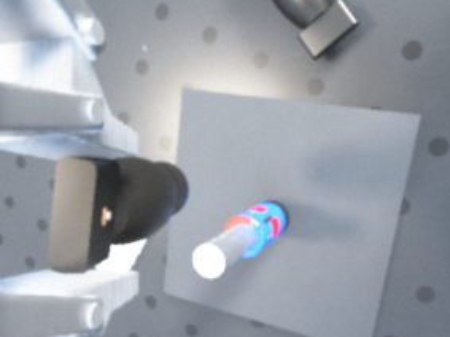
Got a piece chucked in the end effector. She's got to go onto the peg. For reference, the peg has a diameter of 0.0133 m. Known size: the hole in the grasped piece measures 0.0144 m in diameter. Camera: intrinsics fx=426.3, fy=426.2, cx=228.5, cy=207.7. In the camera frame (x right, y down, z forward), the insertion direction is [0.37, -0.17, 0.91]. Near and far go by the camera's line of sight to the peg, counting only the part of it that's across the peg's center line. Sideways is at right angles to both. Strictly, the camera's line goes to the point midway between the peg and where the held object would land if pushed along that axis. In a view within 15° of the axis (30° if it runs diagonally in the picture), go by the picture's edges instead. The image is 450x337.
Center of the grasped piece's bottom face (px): (161, 189)
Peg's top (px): (208, 261)
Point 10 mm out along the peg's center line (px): (197, 268)
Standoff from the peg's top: 7 mm
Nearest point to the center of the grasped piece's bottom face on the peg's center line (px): (201, 266)
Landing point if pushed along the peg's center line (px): (170, 187)
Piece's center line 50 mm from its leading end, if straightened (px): (69, 213)
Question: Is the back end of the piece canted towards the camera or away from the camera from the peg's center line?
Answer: Towards
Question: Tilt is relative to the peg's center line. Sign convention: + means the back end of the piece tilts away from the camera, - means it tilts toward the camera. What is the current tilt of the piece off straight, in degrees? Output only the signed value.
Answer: -14
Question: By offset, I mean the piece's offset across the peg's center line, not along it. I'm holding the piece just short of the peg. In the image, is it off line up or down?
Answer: up
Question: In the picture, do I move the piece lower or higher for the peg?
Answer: Move it lower in the picture.
